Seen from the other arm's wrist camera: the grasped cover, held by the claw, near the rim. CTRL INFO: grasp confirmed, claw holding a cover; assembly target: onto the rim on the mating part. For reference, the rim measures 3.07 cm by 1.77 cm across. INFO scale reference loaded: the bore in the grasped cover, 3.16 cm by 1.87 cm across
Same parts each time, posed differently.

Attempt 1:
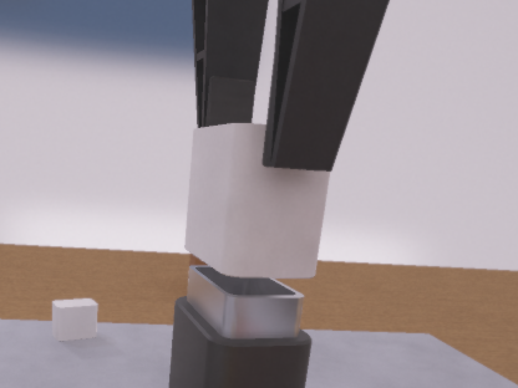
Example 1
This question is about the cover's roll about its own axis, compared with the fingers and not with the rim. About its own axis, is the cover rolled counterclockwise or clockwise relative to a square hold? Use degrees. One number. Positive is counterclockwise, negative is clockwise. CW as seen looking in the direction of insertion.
0

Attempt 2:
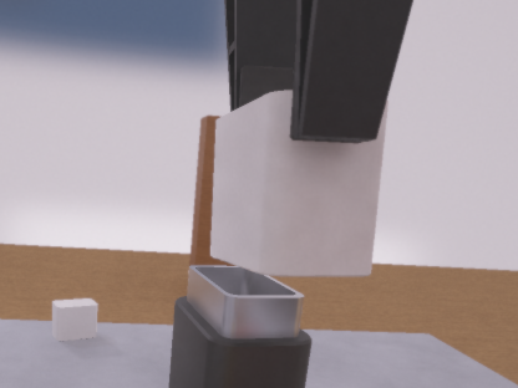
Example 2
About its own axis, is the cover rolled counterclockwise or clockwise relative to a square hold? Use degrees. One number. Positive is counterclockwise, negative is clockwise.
+7

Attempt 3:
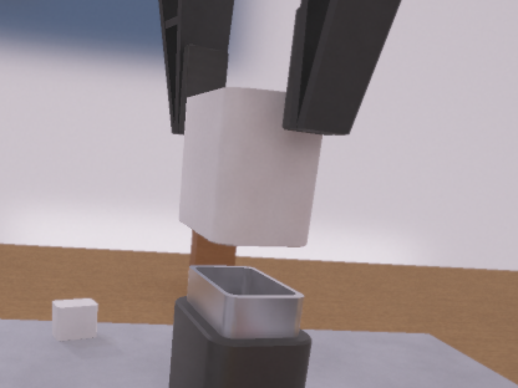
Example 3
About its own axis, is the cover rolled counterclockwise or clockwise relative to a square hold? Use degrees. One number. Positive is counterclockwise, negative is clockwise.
-15

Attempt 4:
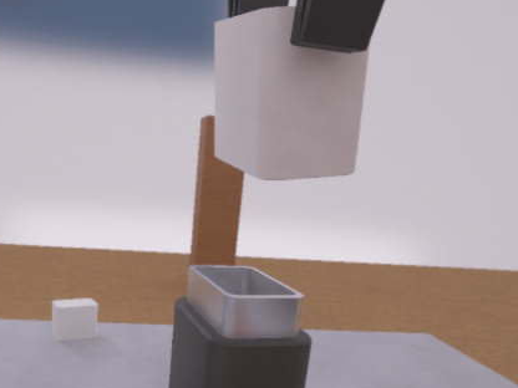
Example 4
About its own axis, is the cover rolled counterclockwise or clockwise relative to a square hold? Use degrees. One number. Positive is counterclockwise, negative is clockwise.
+3

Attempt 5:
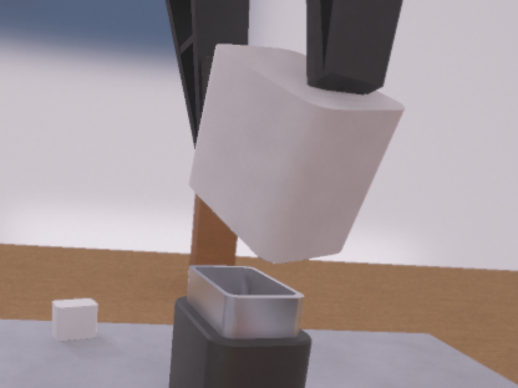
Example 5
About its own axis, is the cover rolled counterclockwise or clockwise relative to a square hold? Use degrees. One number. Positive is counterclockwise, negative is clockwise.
0

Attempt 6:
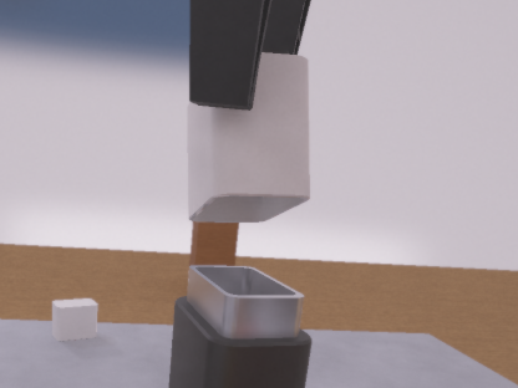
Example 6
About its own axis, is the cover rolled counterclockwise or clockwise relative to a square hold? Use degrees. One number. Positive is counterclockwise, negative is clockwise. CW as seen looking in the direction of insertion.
+27

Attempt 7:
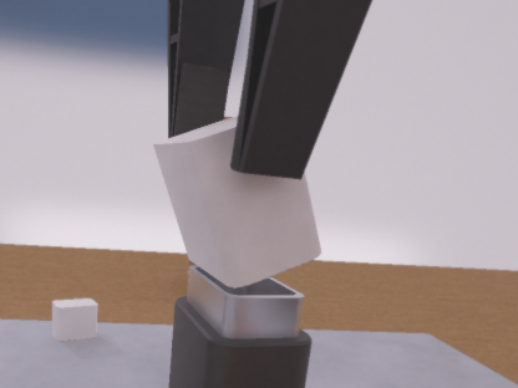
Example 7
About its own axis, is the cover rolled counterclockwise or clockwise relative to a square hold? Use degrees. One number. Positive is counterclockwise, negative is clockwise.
0

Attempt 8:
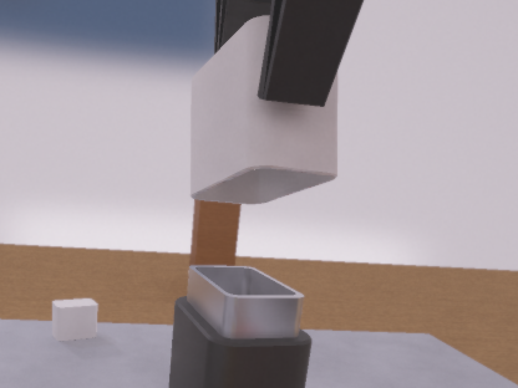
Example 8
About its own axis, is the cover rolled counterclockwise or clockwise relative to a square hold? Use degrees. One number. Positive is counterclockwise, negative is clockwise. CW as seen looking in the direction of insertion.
+13
